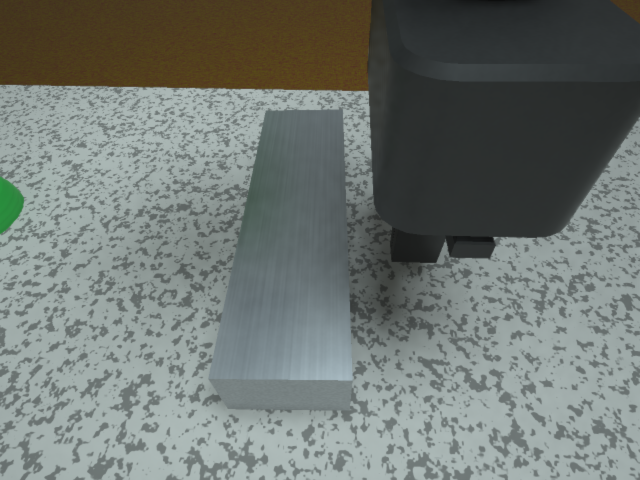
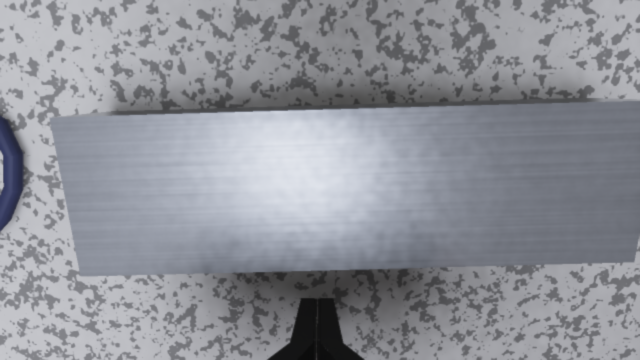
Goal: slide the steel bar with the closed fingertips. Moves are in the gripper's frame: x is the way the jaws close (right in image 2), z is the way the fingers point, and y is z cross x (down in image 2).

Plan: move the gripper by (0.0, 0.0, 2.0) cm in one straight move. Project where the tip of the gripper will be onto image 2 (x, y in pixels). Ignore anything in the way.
(317, 291)

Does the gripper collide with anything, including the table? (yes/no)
yes
